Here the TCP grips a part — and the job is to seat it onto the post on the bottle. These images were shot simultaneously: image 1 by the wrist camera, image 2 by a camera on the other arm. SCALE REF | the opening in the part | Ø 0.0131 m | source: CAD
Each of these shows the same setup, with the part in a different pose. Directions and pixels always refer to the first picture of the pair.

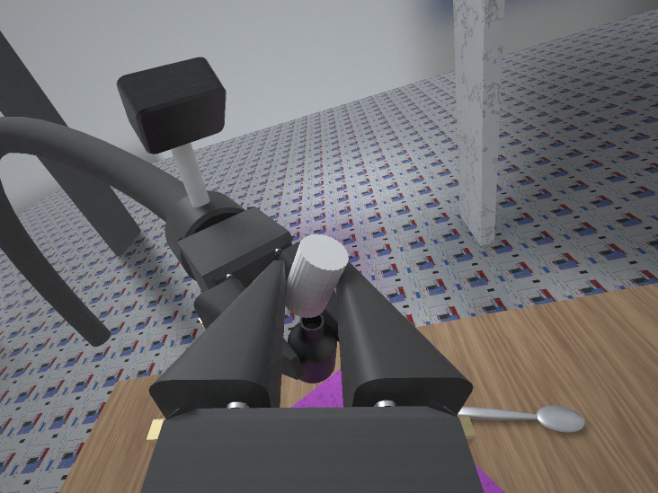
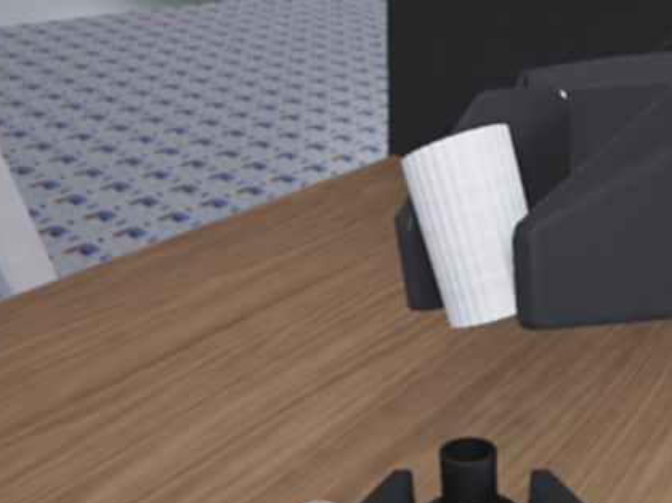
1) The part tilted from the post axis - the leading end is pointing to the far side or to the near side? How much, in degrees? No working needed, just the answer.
2° to the near side
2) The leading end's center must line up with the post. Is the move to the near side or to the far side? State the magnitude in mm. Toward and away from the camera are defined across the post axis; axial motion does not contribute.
7.1 mm to the far side
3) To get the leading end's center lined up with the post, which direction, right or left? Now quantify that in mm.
3.2 mm right
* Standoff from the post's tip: 27.1 mm

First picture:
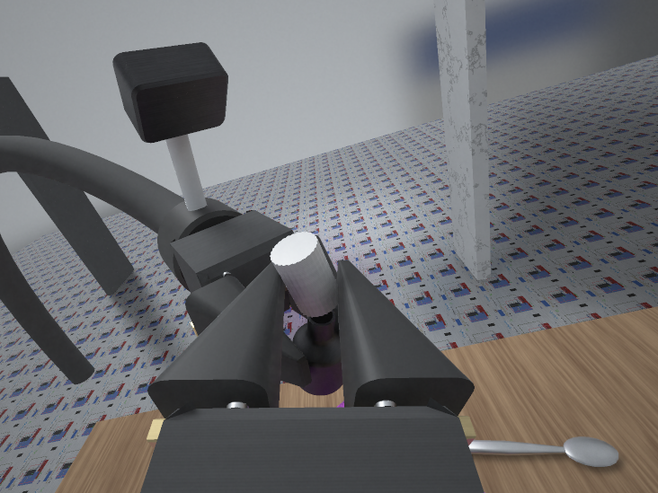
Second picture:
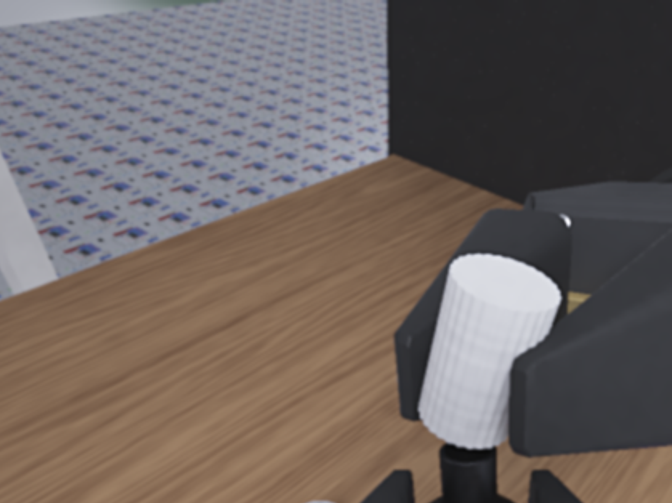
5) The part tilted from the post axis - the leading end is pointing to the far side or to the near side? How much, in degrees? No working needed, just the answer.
0°
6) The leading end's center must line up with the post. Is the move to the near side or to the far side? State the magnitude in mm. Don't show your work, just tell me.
1.2 mm to the near side
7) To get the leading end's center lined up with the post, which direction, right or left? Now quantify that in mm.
0.9 mm right
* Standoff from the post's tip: 8.2 mm

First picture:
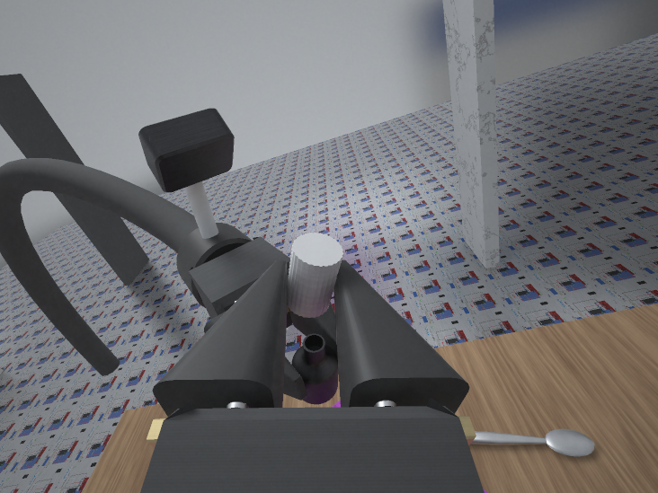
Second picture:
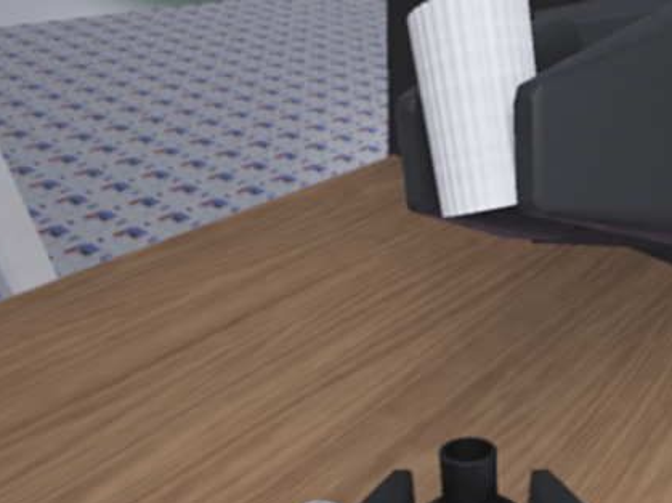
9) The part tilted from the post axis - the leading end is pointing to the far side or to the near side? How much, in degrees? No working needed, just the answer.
1° to the far side
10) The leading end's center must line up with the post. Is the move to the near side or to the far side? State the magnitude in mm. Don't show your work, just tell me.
8.9 mm to the far side
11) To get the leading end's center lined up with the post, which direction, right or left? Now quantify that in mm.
1.8 mm right
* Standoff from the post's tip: 44.8 mm

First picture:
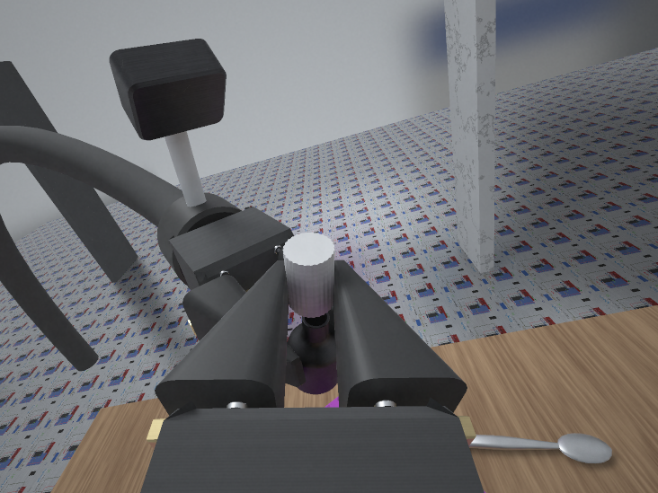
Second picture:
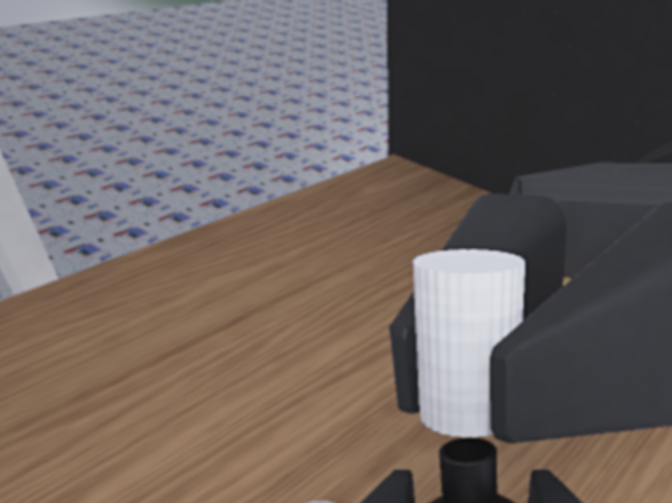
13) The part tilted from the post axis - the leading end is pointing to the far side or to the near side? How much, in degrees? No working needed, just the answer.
1° to the far side
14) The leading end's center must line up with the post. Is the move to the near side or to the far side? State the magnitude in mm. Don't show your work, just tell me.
1.7 mm to the near side
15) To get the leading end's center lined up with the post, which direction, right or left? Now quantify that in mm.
1.9 mm right
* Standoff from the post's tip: 9.0 mm

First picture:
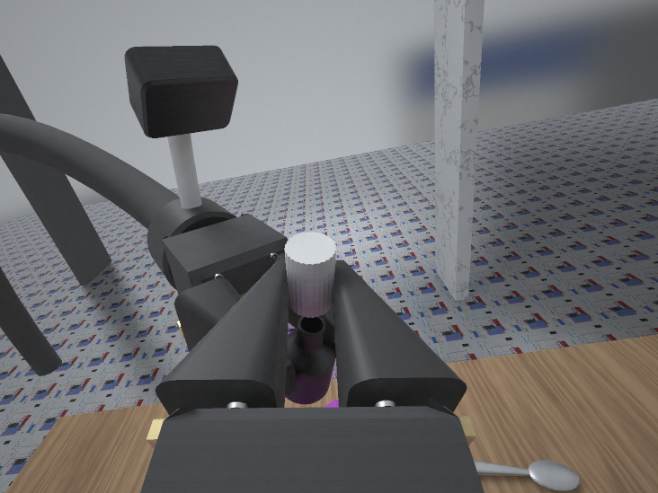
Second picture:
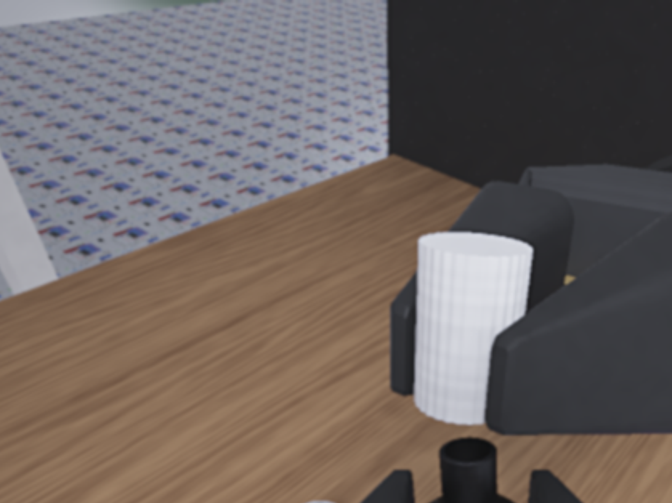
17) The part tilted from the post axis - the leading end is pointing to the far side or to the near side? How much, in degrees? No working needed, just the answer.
3° to the far side
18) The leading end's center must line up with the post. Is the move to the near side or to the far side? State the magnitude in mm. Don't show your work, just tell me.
2.5 mm to the near side
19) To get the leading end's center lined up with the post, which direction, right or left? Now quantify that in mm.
1.8 mm right
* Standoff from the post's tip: 12.0 mm
